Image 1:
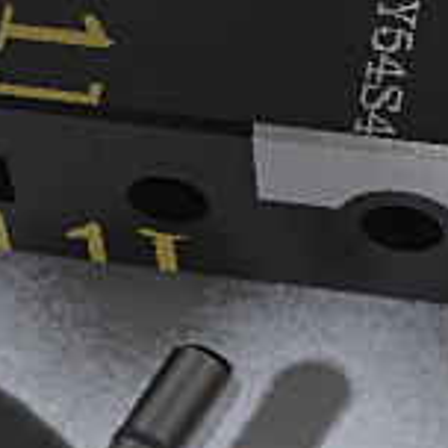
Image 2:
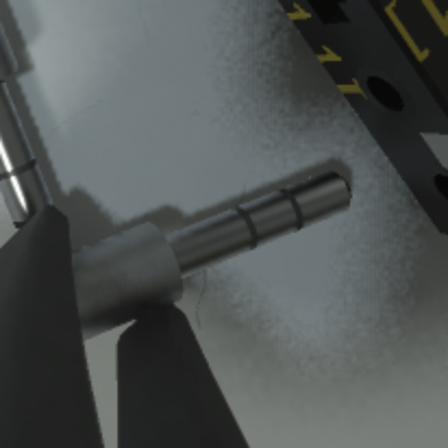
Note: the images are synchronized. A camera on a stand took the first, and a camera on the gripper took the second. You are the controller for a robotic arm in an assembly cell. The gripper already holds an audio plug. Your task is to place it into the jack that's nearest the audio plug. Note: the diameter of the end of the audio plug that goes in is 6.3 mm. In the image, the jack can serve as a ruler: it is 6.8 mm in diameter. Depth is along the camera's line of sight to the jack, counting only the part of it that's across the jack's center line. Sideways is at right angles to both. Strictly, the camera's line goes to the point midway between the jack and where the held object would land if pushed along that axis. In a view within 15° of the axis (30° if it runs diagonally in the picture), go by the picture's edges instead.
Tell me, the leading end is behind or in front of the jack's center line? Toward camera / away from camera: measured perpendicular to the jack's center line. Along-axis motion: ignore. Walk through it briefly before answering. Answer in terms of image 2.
Image 2: leading end at (342, 188), jack at (385, 93)
Image 1: leading end at (212, 362), jack at (168, 199)
Let g be the gap along the axis, d the offset away from image 2's camera, and s the offset downward in image 2
s ≈ 5.6 mm
In image 2 it looks 14.1 mm out along the axis: 0.89 g + 0.45 d - 0.01 s = 14.1
In image 1 it looks 6.2 mm across the axis (right is positive): 0.61 d + 0.79 s = 6.2
Solving: g = 14.4 mm, d = 2.9 mm
Answer: Behind

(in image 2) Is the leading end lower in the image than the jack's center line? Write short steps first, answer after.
Leading end at (342, 188), jack at (385, 93)
Gap along the axis ≈ 14.3 mm
Pushed straight in, it lands at (406, 126)
Its miss has a component of 38.8 px toward the bottom of the picture
Scale that way ≈ 6.93 px/mm
Offset = 38.8 / 6.93 = 5.6 mm
Answer: Yes

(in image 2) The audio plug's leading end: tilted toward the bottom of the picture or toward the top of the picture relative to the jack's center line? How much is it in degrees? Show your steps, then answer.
Leading end at (342, 188)
30 mm back along its center line: (162, 261)
If it were straight, that would be at (197, 328)
The difference has a component of 72.2 px toward the top of the picture
At about 7.36 px/mm, that's 72.2 / 7.36 = 9.8 mm
Its tail end leans asin(9.8 / 30) = 19° that way, so its leading end points toward the bottom of the picture
Answer: 19° down

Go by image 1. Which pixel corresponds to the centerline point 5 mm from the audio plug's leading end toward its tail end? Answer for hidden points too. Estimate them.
(179, 412)

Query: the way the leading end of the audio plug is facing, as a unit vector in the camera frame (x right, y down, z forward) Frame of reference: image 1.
[0.51, -0.75, 0.42]

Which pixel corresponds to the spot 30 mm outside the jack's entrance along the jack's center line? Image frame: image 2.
(244, 227)

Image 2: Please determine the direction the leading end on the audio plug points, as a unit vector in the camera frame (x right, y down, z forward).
[0.91, -0.31, 0.27]

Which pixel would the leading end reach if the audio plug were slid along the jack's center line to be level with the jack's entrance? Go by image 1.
(245, 210)

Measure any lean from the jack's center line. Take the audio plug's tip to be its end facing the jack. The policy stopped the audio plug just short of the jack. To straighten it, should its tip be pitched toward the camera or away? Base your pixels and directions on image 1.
Its tip should be pitched away from the camera.

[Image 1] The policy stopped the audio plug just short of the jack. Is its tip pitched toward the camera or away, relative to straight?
Its tip is pitched toward the camera.
